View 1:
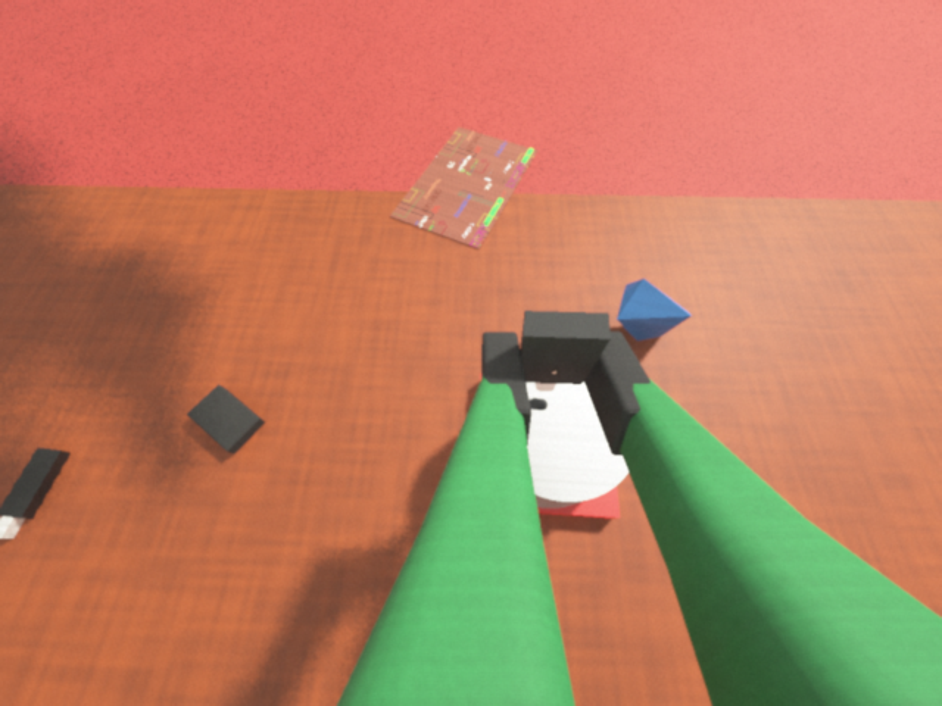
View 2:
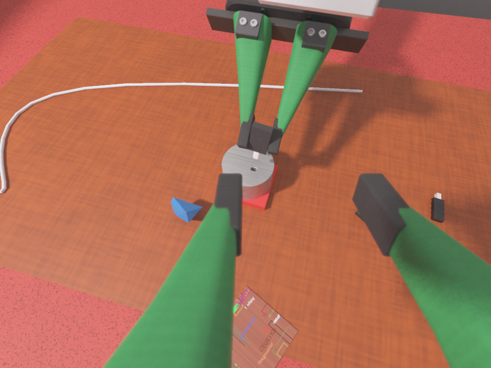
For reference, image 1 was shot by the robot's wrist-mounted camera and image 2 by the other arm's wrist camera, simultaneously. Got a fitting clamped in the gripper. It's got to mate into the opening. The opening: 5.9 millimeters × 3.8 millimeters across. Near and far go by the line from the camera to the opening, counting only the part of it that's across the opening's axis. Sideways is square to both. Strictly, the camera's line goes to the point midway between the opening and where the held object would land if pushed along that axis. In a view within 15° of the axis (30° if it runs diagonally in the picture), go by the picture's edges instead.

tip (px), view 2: (256, 157)
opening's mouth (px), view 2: (253, 169)
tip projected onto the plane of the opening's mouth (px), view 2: (255, 168)
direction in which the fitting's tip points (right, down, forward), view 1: [0.07, 0.39, 0.92]
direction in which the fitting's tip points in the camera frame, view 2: [-0.10, 0.50, 0.86]
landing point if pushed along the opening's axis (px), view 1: (534, 406)
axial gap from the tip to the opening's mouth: 17 mm
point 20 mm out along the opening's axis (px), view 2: (254, 156)
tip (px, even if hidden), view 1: (544, 387)
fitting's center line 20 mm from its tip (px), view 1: (553, 360)
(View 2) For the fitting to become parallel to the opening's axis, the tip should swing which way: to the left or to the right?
right
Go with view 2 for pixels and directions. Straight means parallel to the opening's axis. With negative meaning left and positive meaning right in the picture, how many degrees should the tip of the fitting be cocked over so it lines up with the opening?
4.7°
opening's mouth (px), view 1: (538, 404)
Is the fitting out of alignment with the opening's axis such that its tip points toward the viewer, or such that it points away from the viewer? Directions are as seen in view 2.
toward
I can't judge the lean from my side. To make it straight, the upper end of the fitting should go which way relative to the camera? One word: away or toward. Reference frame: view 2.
toward
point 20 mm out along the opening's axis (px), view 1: (549, 380)
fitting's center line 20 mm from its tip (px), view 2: (259, 142)
